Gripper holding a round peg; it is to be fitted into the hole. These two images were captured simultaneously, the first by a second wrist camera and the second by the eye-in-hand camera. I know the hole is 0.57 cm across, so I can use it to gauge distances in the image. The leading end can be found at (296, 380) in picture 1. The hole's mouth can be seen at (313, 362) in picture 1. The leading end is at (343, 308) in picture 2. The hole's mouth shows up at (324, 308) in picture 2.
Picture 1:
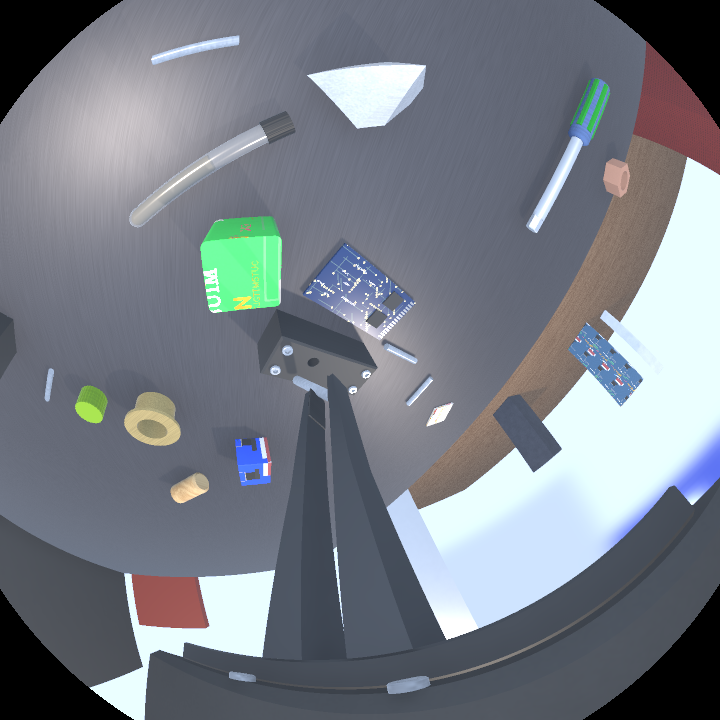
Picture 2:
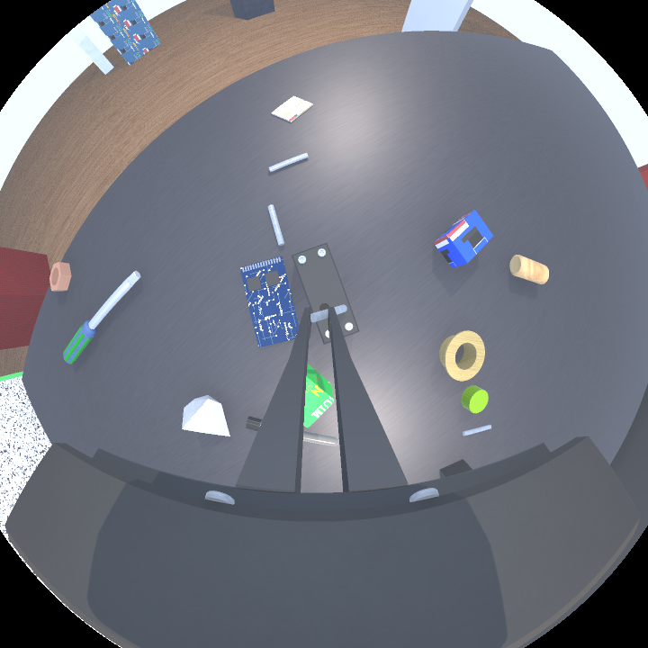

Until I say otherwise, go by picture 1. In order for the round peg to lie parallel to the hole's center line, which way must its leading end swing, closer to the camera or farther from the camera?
Closer
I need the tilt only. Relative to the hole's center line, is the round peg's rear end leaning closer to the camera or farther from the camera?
Closer
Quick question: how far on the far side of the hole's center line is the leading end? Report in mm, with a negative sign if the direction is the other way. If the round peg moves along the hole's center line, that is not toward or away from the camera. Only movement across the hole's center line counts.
5
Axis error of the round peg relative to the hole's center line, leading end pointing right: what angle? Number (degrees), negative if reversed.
-23.8
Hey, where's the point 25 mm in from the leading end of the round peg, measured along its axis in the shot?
(324, 393)
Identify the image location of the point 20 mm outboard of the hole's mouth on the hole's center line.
(323, 392)
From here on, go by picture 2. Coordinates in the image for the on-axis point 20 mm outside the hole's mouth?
(325, 307)
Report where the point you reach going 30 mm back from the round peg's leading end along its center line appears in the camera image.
(316, 316)
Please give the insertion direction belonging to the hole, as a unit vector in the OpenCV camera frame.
[-0.01, -0.05, 1.00]
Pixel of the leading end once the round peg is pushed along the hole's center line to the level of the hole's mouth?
(343, 308)
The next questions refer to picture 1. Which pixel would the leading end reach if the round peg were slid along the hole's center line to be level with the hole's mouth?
(295, 375)
